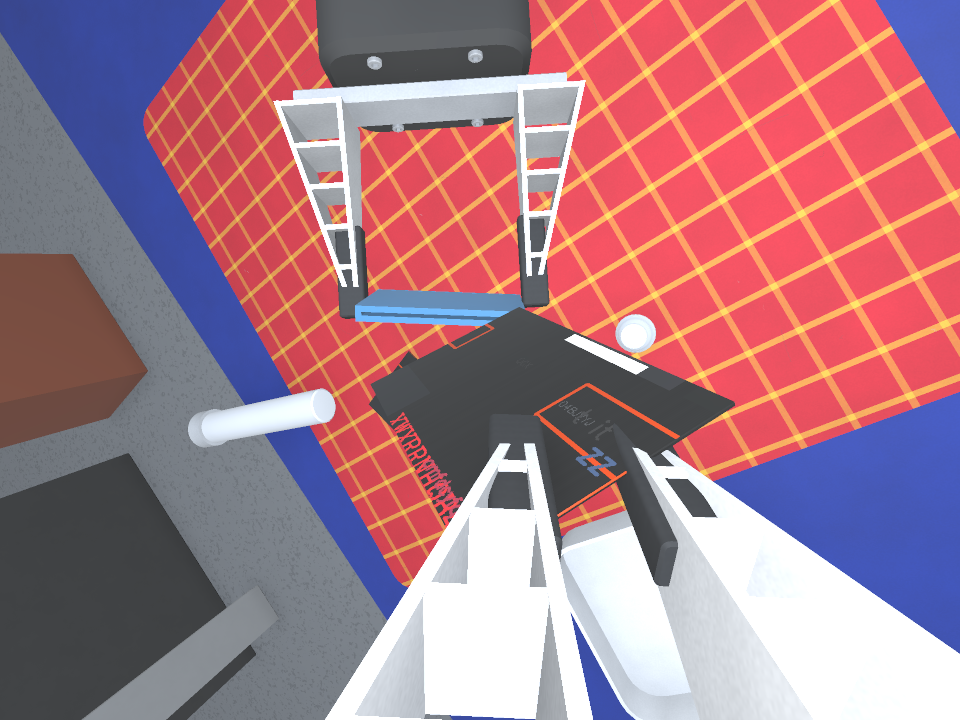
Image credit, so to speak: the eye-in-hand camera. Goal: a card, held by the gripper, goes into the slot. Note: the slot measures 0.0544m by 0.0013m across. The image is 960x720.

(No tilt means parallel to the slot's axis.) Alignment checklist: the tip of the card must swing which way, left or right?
right
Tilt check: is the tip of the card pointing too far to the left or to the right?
left
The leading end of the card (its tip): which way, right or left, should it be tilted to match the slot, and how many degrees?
Right, 23°
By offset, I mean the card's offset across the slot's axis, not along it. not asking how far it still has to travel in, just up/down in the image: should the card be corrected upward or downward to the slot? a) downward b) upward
b
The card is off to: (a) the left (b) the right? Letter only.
b
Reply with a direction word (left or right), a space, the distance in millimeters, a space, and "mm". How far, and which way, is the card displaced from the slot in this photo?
right 3.7 mm
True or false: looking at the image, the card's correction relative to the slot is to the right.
False
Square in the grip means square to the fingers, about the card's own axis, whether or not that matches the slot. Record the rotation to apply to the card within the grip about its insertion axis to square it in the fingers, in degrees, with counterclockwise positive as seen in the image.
-24°
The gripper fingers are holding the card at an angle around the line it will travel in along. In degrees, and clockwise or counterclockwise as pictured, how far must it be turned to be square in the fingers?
24 degrees, clockwise
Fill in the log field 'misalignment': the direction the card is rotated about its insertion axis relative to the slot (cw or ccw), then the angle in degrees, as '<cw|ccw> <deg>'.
ccw 24
